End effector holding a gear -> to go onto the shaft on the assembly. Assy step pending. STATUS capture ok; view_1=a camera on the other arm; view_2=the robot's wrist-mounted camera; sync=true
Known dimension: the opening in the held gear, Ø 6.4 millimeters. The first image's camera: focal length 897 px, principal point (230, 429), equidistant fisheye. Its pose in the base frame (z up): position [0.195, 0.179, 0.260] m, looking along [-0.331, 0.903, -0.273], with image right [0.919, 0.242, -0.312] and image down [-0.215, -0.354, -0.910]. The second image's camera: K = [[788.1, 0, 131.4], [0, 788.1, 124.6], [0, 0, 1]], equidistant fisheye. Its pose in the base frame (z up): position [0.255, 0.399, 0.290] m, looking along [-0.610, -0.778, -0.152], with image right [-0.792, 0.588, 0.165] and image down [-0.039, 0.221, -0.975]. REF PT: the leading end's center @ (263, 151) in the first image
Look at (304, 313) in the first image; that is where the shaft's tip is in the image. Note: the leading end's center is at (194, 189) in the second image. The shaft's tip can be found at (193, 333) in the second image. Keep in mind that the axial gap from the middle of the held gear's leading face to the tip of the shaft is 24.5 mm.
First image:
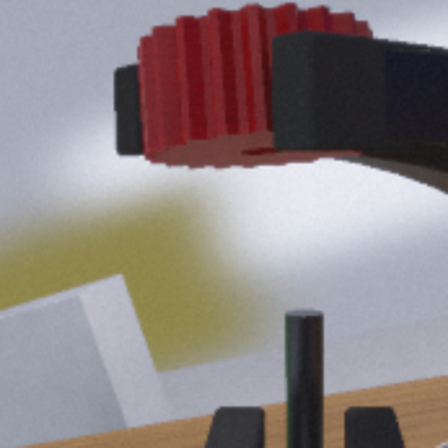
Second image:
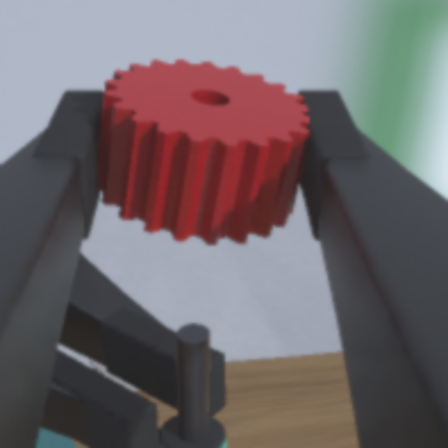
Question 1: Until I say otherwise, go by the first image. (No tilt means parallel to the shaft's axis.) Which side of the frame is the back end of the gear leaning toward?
Left
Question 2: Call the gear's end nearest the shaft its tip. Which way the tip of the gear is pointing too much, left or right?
It points too much to the right.
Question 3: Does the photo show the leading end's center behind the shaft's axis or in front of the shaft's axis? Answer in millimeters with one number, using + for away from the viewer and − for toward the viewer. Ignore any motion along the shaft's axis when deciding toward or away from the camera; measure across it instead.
-4
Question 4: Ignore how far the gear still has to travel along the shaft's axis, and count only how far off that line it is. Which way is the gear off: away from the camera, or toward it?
toward
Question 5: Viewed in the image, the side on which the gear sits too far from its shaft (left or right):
Left
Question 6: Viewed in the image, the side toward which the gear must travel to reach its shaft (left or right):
Right
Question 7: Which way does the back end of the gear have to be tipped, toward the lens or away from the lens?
Toward the lens
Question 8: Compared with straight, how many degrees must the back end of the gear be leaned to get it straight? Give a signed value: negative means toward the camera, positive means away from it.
-8.9°
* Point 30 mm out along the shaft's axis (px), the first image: (301, 113)
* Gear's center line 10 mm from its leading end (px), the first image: (258, 83)
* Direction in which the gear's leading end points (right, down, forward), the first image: [0.07, 0.99, 0.15]
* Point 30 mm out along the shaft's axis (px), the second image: (194, 177)
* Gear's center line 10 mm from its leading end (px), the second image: (203, 136)
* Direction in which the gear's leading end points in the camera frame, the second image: [-0.12, 0.90, 0.42]
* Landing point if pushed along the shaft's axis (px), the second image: (193, 309)
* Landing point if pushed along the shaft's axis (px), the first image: (266, 318)
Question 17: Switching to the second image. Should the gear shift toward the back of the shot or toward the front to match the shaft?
Toward the front
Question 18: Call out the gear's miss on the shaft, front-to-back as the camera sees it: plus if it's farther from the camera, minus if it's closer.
+7 mm
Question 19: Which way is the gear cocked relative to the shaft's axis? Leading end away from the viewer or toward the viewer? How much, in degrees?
3.2° away
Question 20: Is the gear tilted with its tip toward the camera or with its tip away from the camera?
It's tilted 3.2° with its tip away from the camera.
